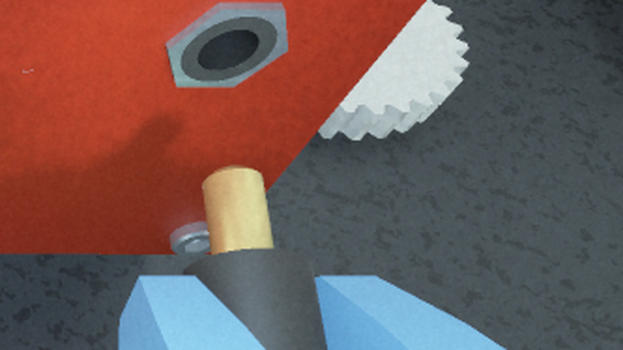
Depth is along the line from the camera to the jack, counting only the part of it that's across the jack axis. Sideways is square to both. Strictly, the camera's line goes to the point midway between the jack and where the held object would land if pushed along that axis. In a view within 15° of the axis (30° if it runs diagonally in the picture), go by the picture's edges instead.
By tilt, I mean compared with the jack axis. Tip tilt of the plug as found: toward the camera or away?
As found, the tip is tilted 4° toward the camera.
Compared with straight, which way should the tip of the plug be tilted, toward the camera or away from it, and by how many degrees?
Away from the camera, 4°
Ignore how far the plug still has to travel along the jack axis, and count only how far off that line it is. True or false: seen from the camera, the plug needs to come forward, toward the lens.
True
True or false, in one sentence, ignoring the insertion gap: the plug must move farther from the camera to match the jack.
False, it must not move farther from the camera.
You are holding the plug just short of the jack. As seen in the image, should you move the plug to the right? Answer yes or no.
Yes
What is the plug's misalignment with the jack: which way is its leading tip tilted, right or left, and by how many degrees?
Right, 9 degrees
